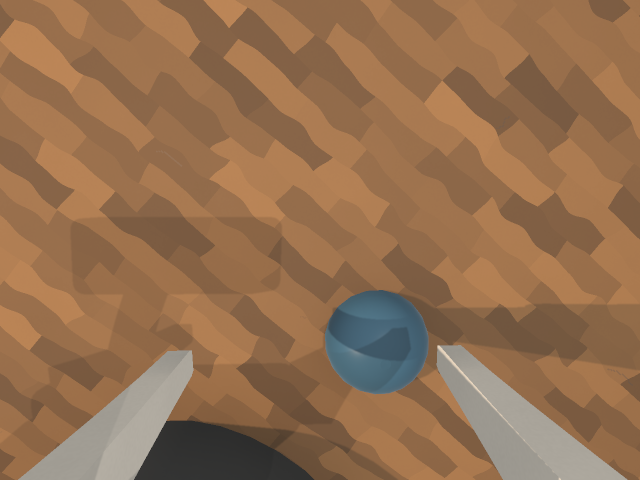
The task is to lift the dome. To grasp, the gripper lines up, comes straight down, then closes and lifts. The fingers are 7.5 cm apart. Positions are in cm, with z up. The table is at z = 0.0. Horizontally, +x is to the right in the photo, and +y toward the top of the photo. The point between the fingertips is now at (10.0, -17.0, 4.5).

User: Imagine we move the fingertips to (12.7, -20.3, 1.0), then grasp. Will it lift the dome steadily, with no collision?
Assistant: No

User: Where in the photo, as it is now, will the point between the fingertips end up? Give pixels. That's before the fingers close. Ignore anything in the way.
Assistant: (379, 391)

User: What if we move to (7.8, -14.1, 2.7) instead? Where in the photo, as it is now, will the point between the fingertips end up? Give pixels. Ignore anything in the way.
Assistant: (248, 254)

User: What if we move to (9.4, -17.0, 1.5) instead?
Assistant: (297, 321)

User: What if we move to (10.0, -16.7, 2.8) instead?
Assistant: (315, 326)

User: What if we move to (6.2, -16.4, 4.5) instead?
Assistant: (190, 342)

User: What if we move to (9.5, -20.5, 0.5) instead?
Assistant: (302, 390)
